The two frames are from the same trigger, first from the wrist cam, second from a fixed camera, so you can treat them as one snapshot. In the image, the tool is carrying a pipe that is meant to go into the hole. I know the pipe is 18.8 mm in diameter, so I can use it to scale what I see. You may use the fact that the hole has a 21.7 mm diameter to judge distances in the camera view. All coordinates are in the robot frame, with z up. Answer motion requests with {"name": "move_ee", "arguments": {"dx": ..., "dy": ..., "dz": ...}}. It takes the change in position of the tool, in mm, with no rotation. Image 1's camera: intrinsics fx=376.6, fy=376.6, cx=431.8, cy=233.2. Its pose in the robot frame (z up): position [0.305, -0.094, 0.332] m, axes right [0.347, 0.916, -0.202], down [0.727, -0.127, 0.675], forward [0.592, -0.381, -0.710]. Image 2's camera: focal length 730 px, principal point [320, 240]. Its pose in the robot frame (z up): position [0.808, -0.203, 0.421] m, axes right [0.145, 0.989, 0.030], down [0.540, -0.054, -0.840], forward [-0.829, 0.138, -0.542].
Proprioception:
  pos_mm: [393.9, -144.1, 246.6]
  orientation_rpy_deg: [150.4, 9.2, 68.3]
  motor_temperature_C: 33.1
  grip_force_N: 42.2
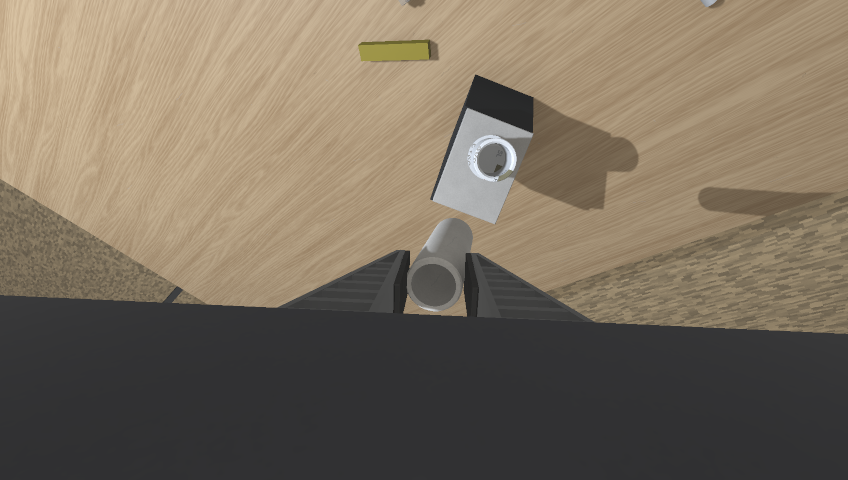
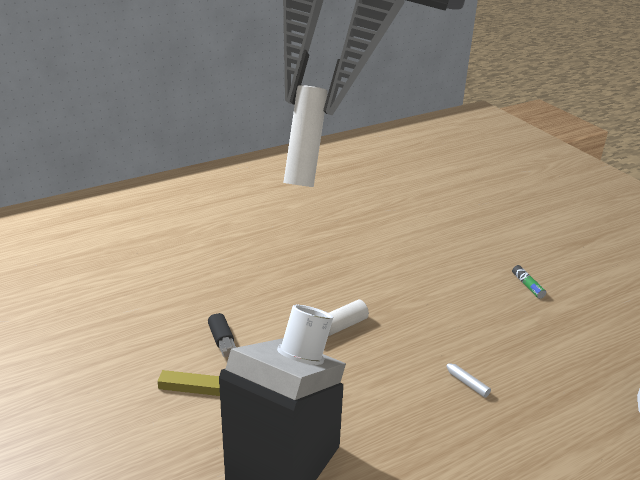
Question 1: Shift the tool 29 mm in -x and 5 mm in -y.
{"name": "move_ee", "arguments": {"dx": -29.0, "dy": -5.0, "dz": 0.0}}
